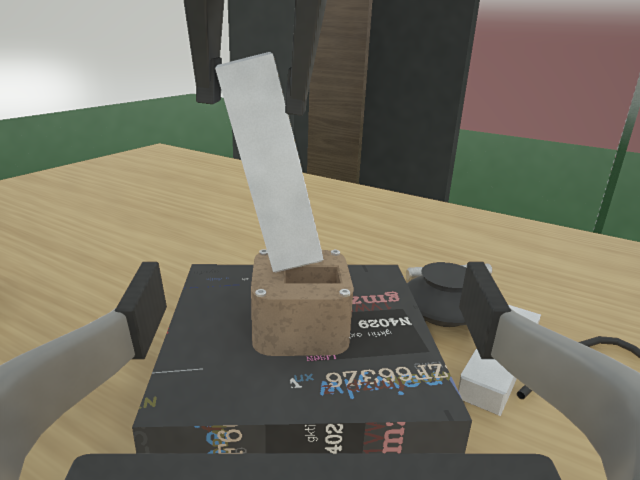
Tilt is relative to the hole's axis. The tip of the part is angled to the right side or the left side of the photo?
It is angled to the right side.
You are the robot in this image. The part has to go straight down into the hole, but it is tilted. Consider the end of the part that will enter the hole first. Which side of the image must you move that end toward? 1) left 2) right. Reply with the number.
1
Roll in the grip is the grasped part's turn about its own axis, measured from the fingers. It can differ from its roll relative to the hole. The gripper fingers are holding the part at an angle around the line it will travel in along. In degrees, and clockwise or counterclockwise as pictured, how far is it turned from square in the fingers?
7 degrees, counterclockwise
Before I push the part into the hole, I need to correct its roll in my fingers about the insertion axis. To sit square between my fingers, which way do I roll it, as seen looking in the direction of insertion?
Clockwise
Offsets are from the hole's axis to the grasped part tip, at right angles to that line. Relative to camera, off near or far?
Far
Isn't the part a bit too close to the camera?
No
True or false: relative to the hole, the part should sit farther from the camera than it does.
False
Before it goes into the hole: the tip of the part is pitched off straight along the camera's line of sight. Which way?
Toward the lens
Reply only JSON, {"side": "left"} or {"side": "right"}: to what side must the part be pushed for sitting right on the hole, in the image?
{"side": "right"}
